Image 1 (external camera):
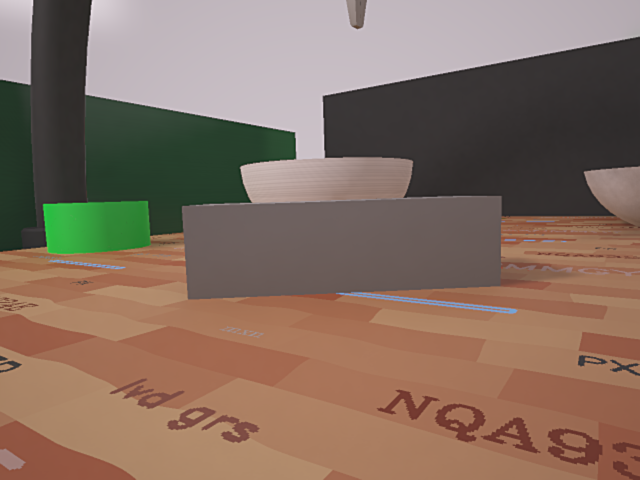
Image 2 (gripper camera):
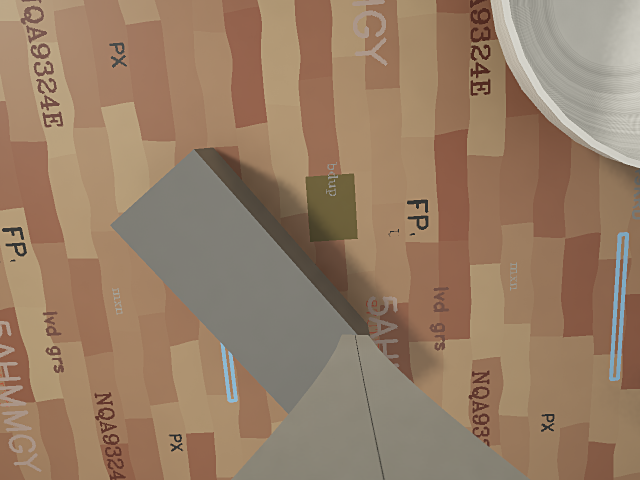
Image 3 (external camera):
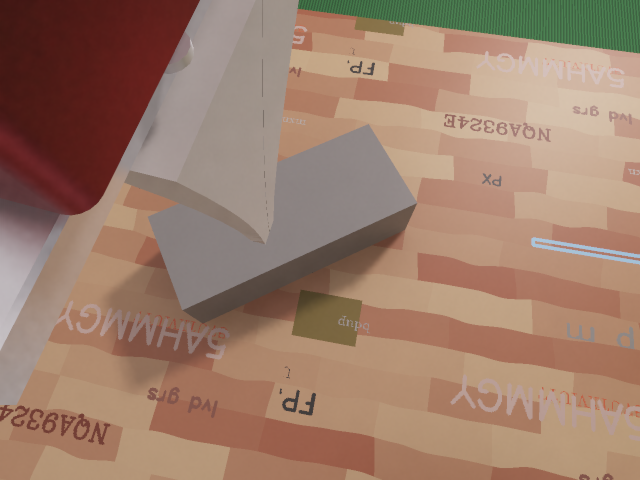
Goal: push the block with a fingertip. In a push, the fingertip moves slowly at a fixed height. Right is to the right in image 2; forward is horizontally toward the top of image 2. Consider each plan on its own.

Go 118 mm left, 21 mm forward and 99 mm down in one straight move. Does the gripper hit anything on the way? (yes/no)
no

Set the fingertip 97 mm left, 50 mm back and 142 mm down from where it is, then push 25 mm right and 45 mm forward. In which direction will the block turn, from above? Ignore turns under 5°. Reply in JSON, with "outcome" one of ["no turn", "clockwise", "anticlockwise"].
{"outcome": "clockwise"}

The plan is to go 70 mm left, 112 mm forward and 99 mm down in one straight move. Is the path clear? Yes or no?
Yes

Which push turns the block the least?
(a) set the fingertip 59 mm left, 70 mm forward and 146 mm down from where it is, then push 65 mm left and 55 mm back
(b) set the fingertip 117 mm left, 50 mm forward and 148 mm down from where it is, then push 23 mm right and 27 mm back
(b)

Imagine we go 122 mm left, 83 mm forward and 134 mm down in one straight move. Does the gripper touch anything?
No

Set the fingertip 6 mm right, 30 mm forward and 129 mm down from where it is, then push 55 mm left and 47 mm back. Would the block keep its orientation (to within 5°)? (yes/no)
yes

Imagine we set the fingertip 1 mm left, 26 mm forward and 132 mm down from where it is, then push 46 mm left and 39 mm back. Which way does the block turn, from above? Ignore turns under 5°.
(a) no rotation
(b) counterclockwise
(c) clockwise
a
